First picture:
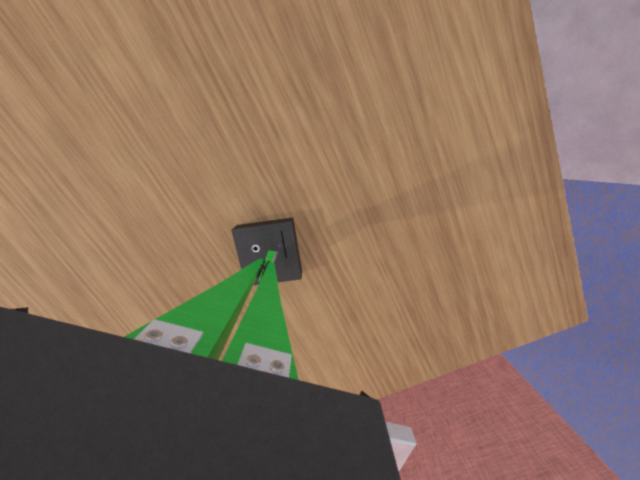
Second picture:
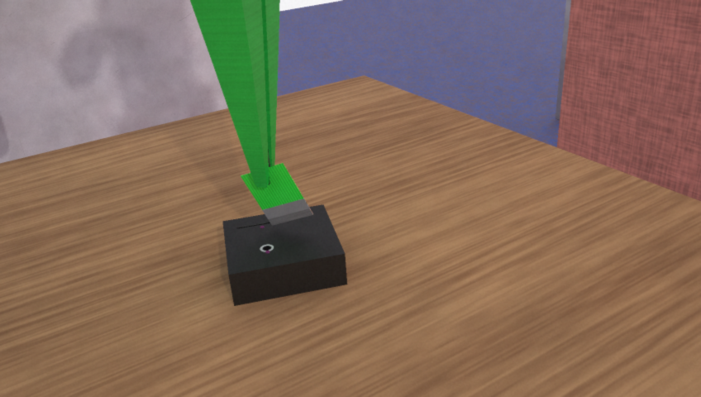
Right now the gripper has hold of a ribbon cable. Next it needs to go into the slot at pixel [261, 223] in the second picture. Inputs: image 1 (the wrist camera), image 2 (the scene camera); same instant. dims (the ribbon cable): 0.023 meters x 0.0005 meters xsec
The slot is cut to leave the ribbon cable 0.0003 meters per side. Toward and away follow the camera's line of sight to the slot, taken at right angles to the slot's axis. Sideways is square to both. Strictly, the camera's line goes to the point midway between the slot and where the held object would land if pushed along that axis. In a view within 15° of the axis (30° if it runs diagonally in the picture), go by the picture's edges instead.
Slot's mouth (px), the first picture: (283, 244)

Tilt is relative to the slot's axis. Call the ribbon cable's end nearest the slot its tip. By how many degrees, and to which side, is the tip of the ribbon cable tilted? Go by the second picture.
21.6° to the right

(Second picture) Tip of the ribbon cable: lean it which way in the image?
Left
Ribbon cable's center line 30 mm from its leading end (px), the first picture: (264, 265)

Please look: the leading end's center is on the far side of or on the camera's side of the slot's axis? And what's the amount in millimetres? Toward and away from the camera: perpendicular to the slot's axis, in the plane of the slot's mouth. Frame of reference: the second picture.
Camera's side, 9.7 mm

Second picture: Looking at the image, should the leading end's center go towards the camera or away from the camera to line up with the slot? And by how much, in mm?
Away, 9.7 mm
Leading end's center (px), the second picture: (292, 219)
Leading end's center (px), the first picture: (273, 264)
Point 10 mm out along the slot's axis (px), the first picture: (282, 248)
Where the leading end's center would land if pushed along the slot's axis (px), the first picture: (274, 262)
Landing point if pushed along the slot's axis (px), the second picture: (293, 229)
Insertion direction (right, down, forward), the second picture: [0.06, 0.89, 0.45]
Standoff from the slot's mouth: 5.2 mm
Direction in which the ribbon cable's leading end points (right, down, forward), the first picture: [0.05, 0.04, 1.00]

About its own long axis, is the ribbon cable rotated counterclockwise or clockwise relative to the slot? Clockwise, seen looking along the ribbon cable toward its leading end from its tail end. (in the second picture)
Clockwise

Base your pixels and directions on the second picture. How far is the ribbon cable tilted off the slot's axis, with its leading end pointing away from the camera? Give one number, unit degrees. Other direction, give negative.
2.1

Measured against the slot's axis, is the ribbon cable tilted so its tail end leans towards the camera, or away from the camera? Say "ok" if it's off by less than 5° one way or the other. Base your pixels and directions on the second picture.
ok
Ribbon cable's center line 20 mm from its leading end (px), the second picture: (272, 187)
